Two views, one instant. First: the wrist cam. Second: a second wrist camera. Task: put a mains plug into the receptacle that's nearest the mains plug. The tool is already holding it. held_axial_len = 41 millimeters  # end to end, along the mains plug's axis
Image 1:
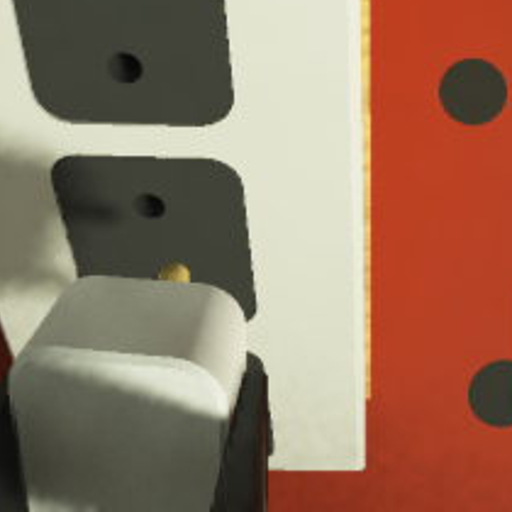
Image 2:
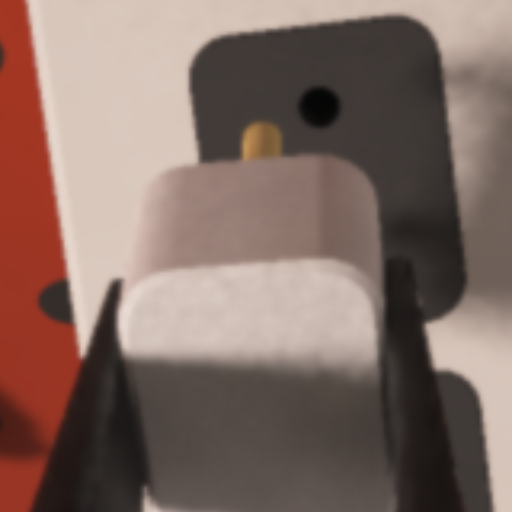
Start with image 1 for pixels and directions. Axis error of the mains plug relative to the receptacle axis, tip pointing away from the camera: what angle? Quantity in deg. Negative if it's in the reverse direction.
21
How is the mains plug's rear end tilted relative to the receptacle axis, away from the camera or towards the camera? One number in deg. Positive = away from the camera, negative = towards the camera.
-21
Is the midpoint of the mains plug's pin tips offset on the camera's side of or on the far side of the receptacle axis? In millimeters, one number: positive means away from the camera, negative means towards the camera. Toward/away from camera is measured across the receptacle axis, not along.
-1.8
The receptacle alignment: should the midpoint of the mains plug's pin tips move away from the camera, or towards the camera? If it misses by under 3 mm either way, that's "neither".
neither
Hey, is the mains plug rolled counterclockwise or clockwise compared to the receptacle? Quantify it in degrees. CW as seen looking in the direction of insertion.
2° clockwise
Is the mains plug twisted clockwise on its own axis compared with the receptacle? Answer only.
Yes
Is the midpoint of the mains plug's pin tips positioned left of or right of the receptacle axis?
Right
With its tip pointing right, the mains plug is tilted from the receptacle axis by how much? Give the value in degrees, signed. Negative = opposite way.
5
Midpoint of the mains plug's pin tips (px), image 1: [177, 329]
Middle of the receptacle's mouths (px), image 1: [156, 247]
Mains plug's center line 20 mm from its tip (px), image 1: [153, 393]
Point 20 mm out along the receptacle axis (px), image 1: [135, 334]
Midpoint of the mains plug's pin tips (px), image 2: [271, 207]
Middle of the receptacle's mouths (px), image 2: [328, 180]
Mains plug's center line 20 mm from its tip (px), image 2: [267, 300]
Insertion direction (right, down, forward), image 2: [-0.03, -0.14, 0.99]
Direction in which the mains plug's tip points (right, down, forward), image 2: [-0.05, -0.50, 0.86]
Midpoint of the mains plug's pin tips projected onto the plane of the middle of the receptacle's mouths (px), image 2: [278, 186]
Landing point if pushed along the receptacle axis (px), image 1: [194, 248]
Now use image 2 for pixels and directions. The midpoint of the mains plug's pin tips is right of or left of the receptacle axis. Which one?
Left
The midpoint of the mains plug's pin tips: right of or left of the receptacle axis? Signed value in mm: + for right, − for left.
-6.4
